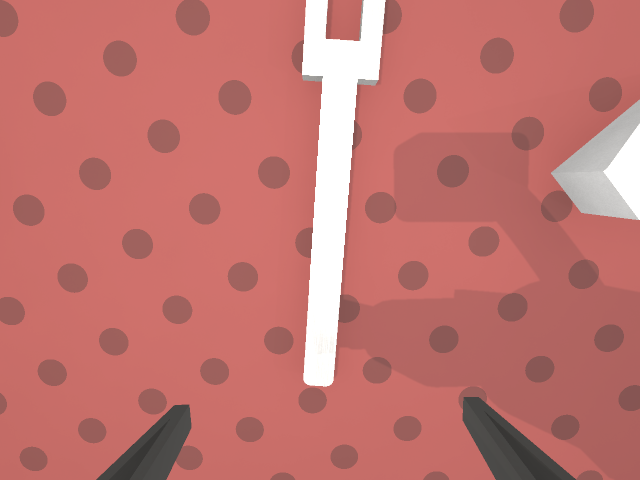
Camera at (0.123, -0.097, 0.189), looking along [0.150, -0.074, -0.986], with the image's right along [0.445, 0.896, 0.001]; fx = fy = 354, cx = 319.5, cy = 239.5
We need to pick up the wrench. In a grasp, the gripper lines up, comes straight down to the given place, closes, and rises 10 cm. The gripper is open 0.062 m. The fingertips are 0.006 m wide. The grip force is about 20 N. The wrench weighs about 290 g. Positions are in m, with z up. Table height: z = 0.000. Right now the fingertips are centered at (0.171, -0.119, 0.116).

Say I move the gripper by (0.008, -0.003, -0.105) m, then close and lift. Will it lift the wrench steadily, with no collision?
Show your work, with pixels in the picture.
Open fingertips: (265, 298) and (383, 295)
Their height above the table: 0.012 m
Way in: clear.
Between the pads: nothing. They close 0.002 m short of it.
Answer: No.

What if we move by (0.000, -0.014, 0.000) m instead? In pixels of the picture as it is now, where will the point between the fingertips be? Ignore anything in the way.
(272, 436)

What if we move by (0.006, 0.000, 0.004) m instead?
(338, 445)
